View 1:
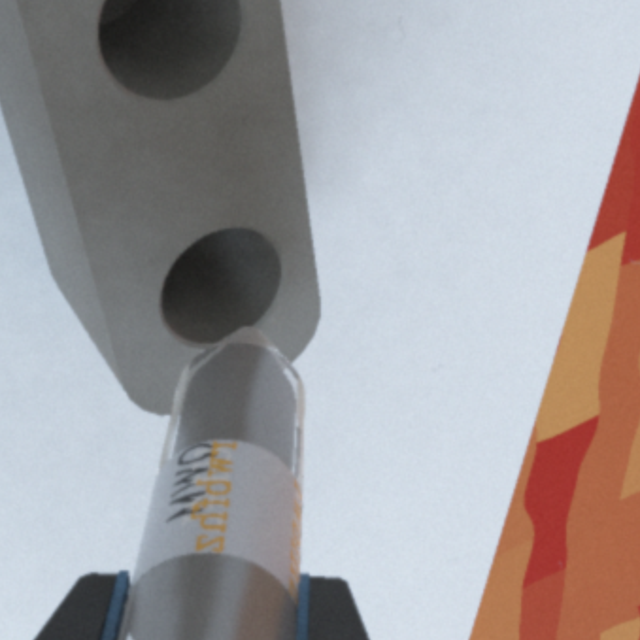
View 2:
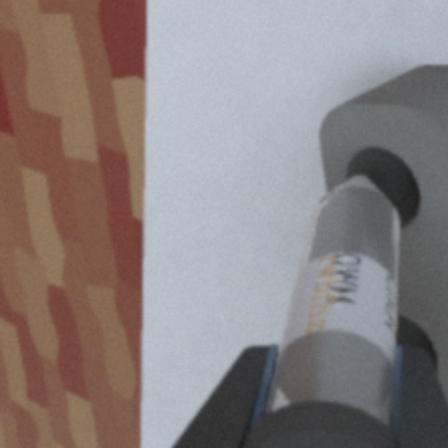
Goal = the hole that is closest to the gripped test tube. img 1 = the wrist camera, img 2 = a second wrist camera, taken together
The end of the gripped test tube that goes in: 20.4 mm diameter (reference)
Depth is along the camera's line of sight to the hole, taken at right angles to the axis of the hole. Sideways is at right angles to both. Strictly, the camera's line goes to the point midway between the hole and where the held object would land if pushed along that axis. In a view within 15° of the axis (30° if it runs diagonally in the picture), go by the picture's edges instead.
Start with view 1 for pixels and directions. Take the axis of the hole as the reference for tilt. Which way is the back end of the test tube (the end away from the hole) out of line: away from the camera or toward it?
Toward it

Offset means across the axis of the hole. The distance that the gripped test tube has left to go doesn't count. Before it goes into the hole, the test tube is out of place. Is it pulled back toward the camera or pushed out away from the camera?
Pushed out

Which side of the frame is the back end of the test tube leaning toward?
Left
